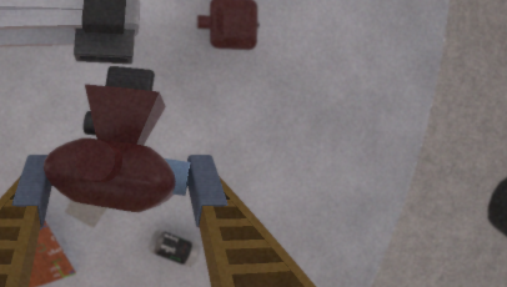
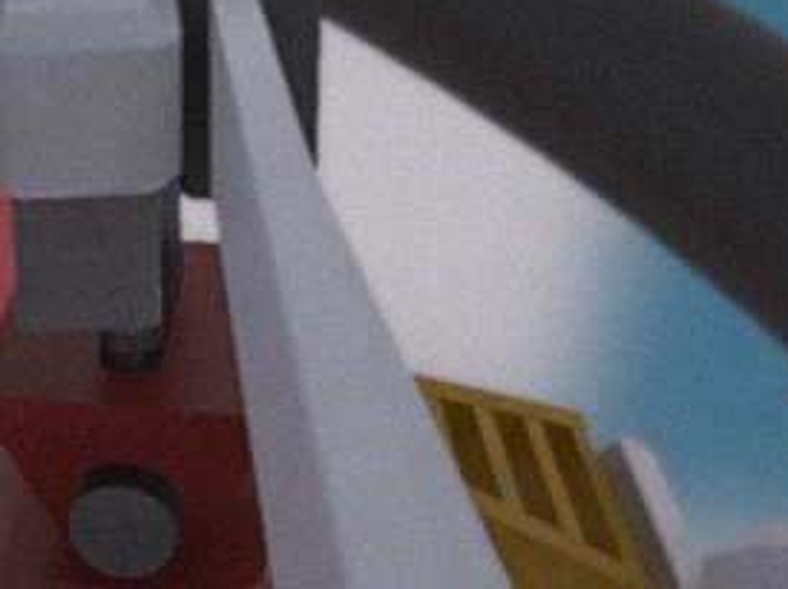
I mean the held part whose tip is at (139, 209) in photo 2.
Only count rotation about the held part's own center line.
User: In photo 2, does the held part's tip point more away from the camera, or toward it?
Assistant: toward
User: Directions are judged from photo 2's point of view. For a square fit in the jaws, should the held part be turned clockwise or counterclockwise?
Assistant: counterclockwise
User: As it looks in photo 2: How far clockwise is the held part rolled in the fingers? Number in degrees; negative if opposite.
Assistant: 11.5
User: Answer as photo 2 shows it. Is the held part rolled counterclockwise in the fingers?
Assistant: no
